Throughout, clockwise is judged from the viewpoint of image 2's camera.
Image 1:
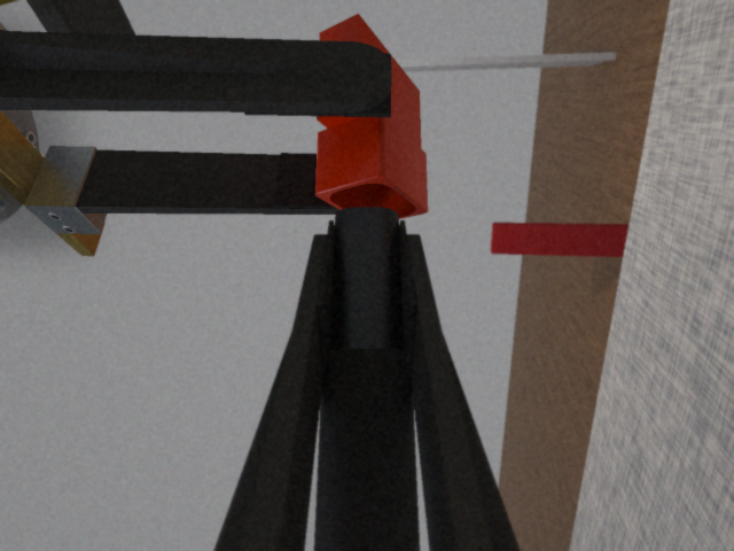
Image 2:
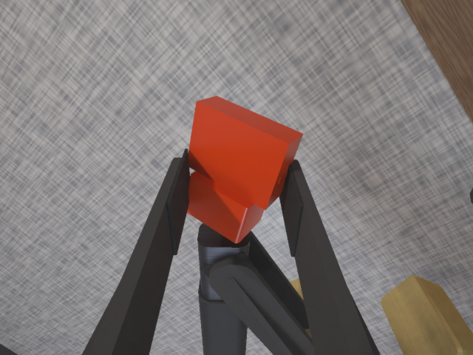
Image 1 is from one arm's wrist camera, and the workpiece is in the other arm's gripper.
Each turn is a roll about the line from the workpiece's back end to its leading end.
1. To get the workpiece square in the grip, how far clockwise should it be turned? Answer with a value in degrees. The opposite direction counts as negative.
-32
